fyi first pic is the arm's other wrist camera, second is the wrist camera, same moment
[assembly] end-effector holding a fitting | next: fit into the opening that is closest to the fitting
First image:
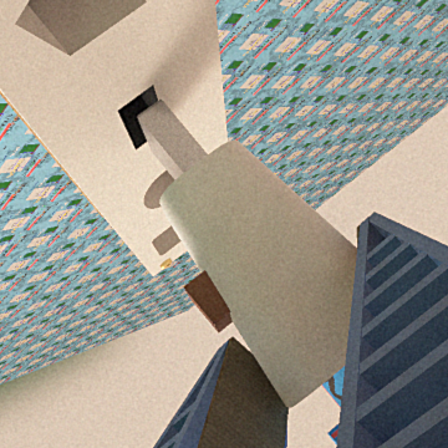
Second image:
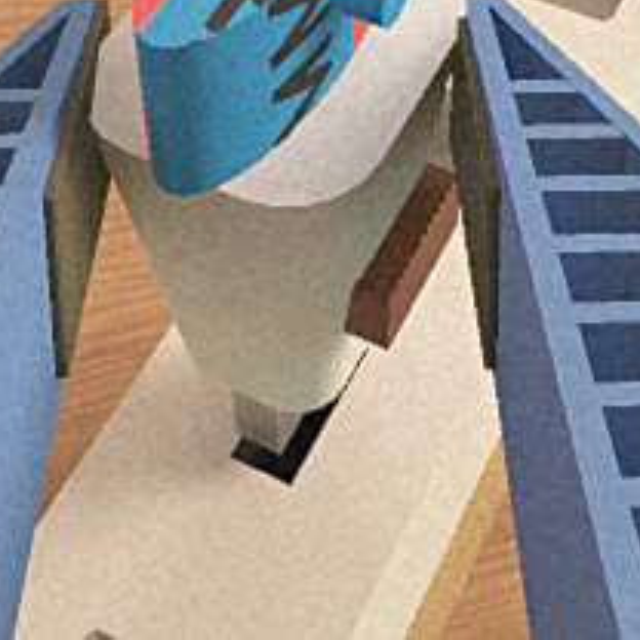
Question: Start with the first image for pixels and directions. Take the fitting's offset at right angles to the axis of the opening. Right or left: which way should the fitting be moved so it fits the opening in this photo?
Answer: left
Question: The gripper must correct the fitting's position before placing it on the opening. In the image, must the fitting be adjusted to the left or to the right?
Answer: To the left
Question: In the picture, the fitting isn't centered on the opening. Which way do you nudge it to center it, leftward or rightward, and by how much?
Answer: Leftward, 0.8 mm
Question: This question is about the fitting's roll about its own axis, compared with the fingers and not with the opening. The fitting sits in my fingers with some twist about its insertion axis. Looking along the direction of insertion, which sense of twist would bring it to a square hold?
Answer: Counterclockwise
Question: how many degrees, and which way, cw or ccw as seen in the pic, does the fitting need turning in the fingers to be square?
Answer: 28° ccw
